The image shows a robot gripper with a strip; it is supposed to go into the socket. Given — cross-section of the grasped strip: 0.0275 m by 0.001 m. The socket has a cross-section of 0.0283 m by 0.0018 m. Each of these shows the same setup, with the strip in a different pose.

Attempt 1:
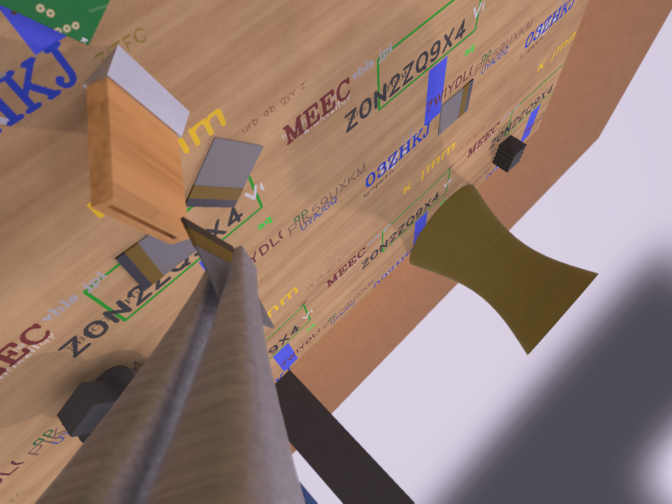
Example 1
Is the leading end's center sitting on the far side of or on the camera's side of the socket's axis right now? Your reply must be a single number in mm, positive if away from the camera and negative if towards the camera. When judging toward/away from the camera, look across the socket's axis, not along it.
3
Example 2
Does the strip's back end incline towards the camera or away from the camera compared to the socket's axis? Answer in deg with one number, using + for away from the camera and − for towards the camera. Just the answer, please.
-11.0
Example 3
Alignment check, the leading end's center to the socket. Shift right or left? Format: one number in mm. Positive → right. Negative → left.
-17
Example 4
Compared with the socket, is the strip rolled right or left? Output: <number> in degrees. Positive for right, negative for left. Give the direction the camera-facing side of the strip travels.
0.0
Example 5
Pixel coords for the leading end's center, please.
(208, 233)
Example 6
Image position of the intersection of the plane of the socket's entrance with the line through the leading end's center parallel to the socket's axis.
(207, 223)

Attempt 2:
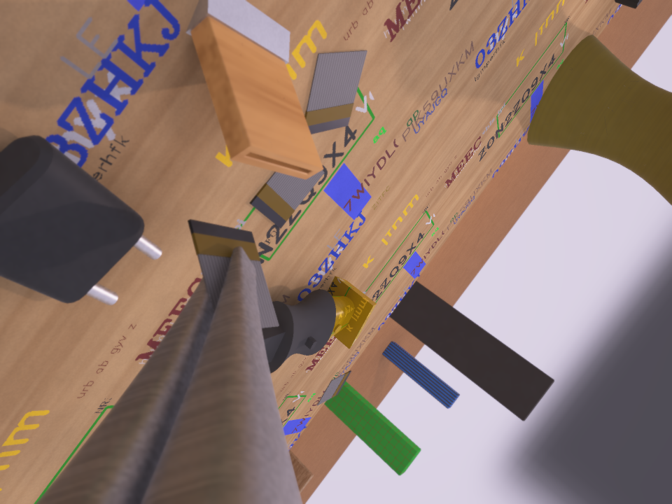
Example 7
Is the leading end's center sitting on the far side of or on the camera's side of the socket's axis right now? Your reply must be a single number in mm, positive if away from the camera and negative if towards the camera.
14
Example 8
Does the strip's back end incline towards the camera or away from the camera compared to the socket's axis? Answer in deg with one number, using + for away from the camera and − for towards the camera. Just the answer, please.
-1.7
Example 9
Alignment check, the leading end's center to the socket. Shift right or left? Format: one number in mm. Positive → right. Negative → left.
21
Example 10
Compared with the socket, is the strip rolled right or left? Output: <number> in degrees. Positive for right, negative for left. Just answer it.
5.1
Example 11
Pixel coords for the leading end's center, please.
(222, 226)
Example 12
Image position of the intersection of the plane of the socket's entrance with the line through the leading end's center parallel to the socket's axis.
(215, 203)

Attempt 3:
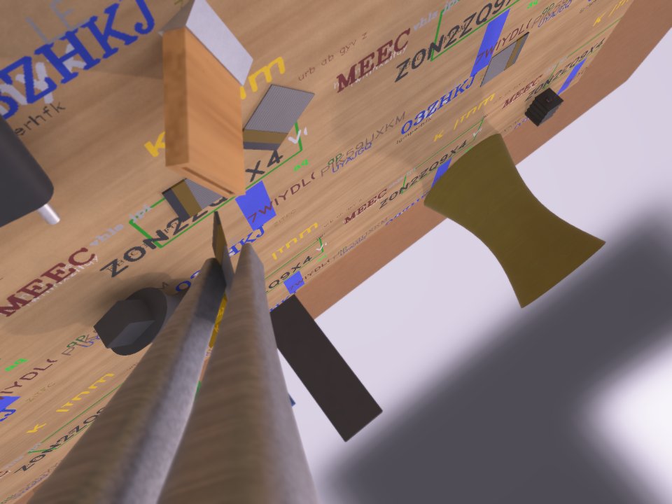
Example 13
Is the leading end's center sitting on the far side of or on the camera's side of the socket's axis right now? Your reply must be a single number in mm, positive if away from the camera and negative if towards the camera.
3
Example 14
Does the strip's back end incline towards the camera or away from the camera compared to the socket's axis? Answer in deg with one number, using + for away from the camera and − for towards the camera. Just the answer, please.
-8.6
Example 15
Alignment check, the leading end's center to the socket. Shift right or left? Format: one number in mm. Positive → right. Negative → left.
-1
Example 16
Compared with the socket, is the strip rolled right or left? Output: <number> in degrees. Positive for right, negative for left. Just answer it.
31.2
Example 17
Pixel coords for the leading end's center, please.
(214, 229)
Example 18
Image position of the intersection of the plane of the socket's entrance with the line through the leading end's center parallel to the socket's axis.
(212, 185)

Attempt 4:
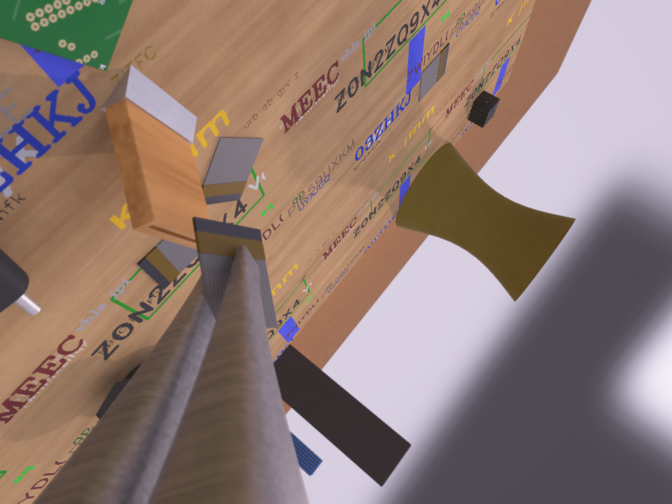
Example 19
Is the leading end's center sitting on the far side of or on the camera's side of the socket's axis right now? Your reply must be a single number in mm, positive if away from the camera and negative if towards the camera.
-7
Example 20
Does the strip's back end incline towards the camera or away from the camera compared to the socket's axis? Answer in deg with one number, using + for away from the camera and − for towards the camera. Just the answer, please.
3.0
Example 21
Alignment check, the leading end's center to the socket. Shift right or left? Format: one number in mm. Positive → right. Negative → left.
-15
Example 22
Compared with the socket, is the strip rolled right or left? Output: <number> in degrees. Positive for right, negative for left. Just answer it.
-15.1
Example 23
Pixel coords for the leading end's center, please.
(229, 224)
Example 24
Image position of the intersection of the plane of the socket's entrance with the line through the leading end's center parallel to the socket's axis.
(226, 216)
